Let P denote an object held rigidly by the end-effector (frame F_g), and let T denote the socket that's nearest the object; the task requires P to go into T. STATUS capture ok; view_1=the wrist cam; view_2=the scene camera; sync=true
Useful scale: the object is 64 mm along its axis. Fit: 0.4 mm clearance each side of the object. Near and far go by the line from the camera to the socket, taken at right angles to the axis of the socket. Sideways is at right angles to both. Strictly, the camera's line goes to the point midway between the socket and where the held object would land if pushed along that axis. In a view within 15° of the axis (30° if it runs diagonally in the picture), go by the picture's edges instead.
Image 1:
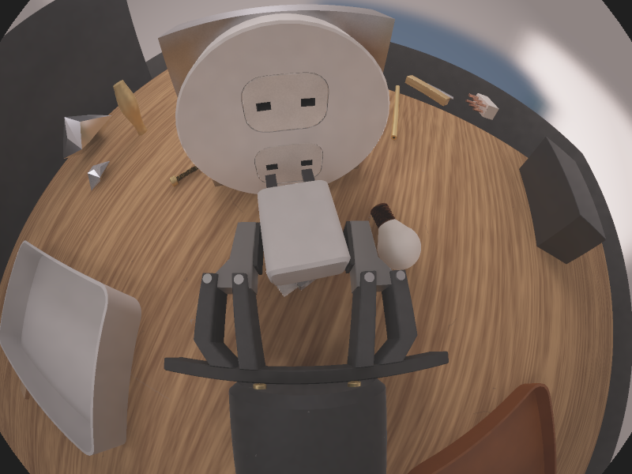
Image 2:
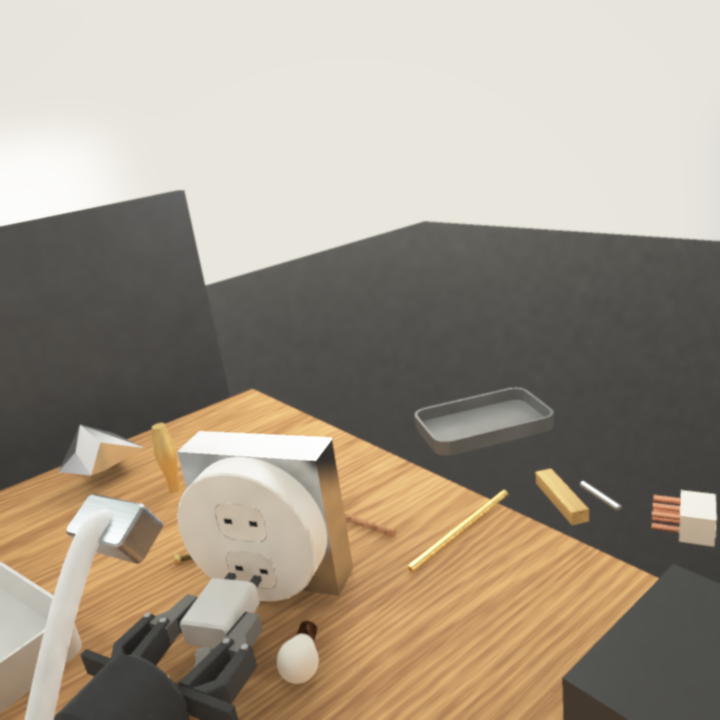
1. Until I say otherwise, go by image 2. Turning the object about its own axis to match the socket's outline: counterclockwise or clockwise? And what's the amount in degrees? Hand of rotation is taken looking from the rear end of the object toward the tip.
0°

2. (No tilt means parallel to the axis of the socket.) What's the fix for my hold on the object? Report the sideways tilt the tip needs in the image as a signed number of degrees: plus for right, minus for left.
2°

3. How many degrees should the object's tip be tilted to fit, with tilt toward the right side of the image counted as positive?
2°
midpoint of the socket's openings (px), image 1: (289, 164)
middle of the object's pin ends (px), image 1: (288, 173)
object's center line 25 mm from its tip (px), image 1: (295, 206)
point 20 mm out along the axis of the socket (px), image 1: (293, 189)
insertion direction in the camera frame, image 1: [-0.18, -0.88, 0.44]
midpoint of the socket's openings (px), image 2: (251, 569)
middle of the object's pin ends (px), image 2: (245, 575)
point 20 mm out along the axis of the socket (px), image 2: (239, 587)
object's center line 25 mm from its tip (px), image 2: (230, 598)
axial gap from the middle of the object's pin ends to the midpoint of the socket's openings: 7.5 mm
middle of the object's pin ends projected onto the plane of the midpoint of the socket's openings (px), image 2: (249, 569)
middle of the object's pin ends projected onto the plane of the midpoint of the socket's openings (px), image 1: (287, 164)
